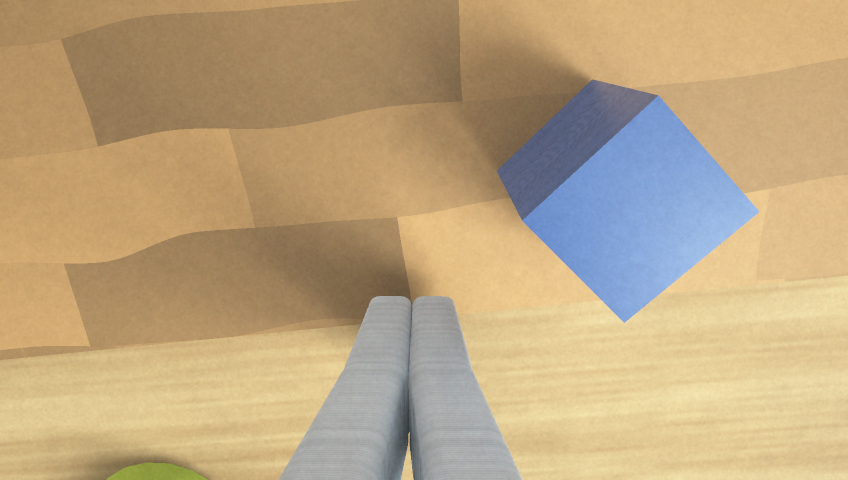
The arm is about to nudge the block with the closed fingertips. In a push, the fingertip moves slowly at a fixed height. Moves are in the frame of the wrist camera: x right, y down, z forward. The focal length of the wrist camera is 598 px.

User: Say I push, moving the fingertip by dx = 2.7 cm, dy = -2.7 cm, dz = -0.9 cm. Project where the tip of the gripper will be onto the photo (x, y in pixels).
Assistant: [551, 208]

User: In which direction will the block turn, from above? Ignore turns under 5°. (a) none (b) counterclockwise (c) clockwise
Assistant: a

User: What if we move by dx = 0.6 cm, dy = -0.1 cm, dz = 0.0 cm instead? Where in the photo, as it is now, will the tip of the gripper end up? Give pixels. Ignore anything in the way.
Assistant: [438, 334]

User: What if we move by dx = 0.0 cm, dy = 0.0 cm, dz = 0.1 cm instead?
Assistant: [412, 336]

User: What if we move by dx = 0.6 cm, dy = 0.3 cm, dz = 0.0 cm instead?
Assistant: [440, 352]
